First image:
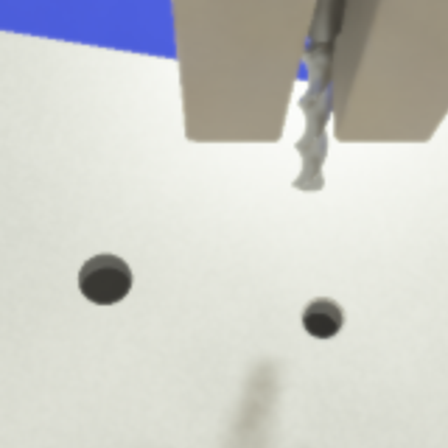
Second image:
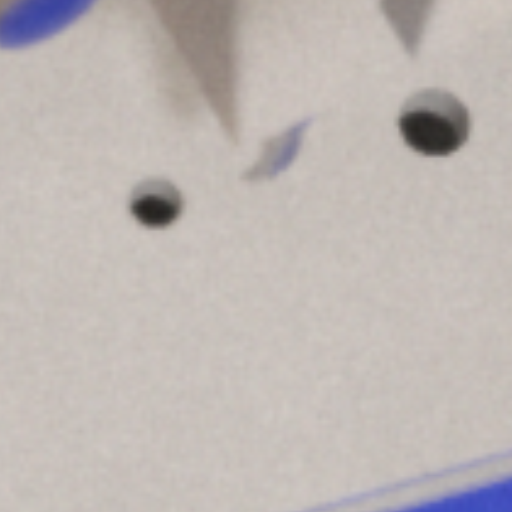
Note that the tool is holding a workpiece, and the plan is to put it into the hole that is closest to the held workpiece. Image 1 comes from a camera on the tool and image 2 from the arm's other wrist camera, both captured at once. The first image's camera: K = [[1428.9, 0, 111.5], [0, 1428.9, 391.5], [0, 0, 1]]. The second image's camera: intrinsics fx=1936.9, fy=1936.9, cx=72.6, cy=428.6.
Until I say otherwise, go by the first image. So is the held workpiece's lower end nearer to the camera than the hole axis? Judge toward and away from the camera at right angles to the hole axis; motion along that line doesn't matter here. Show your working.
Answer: The first image: bottom at (307, 184), hole at (323, 318)
The second image: bottom at (262, 171), hole at (155, 200)
Let g be the gap along the axis, d the offset away from the first image's camera, and s the offset to the right in the first image
s ≈ -4.9 mm
In the first image it looks 11.1 mm out along the axis: 0.32 g + 0.95 d + 0.05 s = 11.1
In the second image it looks 3.1 mm out along the axis: 0.35 g - 0.87 d - 0.35 s = 3.1
Solving: g = 18.3 mm, d = 5.8 mm
Final answer: No

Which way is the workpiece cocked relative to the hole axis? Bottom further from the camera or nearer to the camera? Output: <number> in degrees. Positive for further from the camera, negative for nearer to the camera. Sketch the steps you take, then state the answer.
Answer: Bottom at (307, 184)
20 mm back along its center line: (317, 73)
If it were straight, that would be at (331, 81)
The difference has a component of 4.7 px further from the camera
At about 11.8 px/mm, that's 4.7 / 11.8 = 0.4 mm
Its top leans asin(0.4 / 20) = 1° that way, so its bottom points nearer to the camera
Final answer: -1

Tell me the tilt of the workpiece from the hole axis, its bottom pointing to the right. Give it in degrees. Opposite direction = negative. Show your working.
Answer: Bottom at (307, 184)
20 mm back along its center line: (317, 73)
If it were straight, that would be at (331, 81)
The difference has a component of 15.6 px to the left
At about 12.98 px/mm, that's 15.6 / 12.98 = 1.2 mm
Its top leans asin(1.2 / 20) = 3° that way, so its bottom points to the right
Final answer: 3
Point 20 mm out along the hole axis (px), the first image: (346, 249)
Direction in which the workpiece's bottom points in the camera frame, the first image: [0.09, 0.29, 0.95]
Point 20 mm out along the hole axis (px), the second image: (174, 94)
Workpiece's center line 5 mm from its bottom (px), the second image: (276, 144)
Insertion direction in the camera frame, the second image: [-0.02, 0.24, 0.97]
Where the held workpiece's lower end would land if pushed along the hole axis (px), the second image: (234, 259)
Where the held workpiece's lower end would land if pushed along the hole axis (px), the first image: (291, 255)

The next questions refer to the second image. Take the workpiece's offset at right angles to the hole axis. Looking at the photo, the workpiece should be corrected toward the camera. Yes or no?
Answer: No

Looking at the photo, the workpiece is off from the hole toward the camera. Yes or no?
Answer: Yes
